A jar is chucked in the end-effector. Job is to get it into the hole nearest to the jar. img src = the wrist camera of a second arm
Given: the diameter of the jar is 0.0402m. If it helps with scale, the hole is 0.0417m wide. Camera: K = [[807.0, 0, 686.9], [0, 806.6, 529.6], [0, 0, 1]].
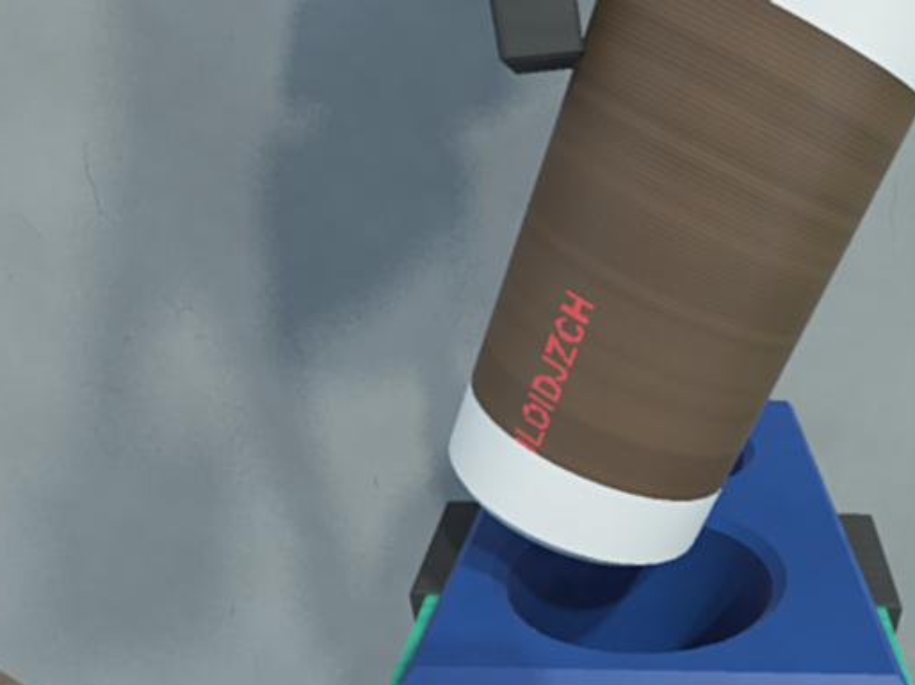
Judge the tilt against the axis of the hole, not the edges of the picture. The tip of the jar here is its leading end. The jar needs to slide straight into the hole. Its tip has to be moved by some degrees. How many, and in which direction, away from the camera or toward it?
3 degrees, toward the camera.
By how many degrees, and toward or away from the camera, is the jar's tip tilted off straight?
3 degrees, away from the camera.
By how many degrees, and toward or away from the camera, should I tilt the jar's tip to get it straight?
3 degrees, toward the camera.
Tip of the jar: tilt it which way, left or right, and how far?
22° to the right
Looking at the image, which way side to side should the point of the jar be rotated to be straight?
Right
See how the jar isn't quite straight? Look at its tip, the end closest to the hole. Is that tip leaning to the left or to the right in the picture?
Left
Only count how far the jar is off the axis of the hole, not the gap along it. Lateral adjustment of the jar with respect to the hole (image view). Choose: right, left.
Right
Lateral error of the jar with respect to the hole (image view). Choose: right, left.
Left
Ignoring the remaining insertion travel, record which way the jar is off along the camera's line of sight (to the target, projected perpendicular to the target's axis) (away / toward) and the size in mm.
Away, 7 mm
